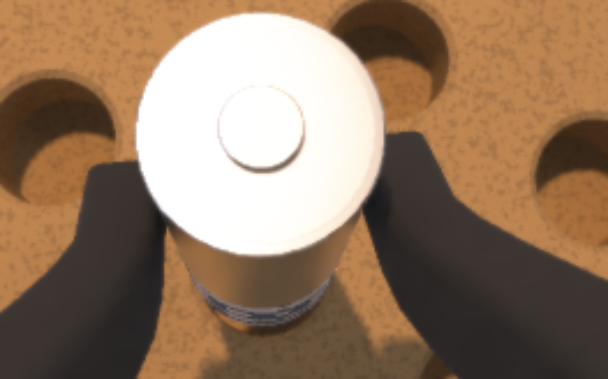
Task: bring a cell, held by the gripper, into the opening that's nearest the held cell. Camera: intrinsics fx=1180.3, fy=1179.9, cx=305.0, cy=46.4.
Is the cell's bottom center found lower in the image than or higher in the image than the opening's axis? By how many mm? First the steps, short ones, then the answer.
Bottom at (262, 248), opening at (263, 269)
Gap along the axis ≈ 28.4 mm
Pushed straight in, it lands at (260, 257)
Its miss has a component of 11.1 px toward the top of the picture
Scale that way ≈ 6.23 px/mm
Offset = 11.1 / 6.23 = 1.8 mm
Answer: 1.8 mm higher
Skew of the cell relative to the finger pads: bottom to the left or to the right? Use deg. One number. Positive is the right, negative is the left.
0
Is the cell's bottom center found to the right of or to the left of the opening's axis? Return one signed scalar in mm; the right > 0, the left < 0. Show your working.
Bottom at (262, 248), opening at (263, 269)
Gap along the axis ≈ 28.4 mm
Pushed straight in, it lands at (260, 257)
Its miss has a component of 2.5 px to the left
Scale that way ≈ 6.14 px/mm
Offset = 2.5 / 6.14 = 0.4 mm
Answer: -0.4
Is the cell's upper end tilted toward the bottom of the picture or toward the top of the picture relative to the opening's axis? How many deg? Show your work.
Bottom at (262, 248)
50 mm back along its center line: (261, 177)
If it were straight, that would be at (267, 222)
The difference has a component of 45.0 px toward the top of the picture
At about 10.15 px/mm, that's 45.0 / 10.15 = 4.4 mm
Its upper end leans asin(4.4 / 50) = 5° that way, so its bottom points toward the bottom of the picture
Answer: 5° up
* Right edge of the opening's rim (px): (329, 269)
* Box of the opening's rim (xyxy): [197, 203, 328, 336]
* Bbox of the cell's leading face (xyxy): [187, 175, 336, 325]
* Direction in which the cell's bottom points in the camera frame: [-0.03, 0.30, 0.95]
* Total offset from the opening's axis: 1.8 mm
